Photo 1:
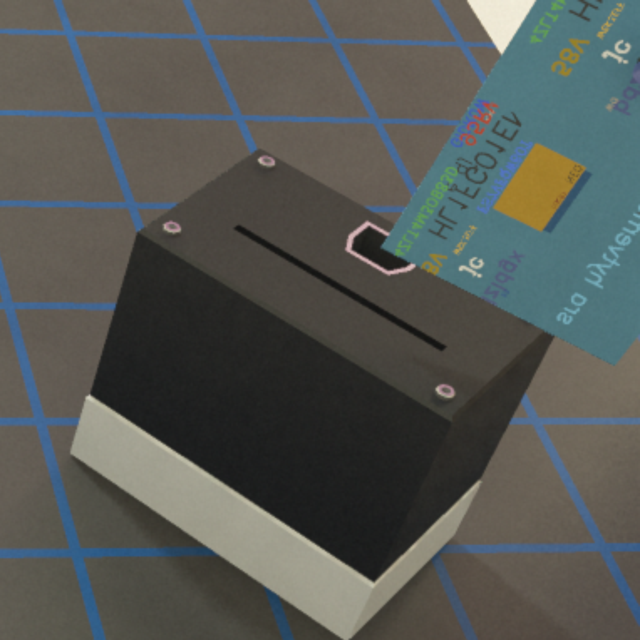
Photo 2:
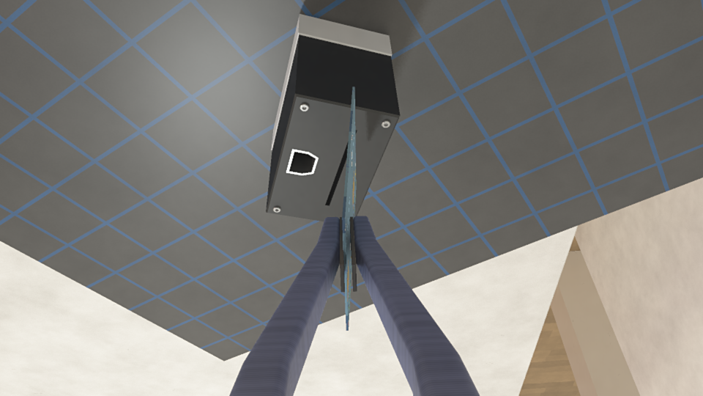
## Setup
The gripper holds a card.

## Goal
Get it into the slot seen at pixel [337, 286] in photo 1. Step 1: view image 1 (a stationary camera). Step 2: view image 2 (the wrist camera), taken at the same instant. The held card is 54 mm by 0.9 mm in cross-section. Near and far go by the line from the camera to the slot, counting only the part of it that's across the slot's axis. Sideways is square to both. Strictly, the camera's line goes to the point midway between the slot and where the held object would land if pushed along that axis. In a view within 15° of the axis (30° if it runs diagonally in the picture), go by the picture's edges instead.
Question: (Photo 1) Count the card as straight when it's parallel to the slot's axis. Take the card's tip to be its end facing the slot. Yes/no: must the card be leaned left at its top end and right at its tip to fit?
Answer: yes

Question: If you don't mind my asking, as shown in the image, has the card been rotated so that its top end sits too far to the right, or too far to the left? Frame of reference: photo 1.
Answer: Its top end sits 8.2° too far to the right.

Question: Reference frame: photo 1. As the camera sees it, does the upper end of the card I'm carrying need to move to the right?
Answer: No

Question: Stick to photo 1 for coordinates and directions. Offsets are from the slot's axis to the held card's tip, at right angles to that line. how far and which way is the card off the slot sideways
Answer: 32.6 mm right

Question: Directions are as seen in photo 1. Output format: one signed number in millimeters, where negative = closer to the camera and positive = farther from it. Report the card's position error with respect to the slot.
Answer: -7.2

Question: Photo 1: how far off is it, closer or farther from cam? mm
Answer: closer, 7.2 mm

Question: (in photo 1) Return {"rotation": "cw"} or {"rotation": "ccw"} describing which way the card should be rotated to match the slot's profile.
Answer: {"rotation": "cw"}
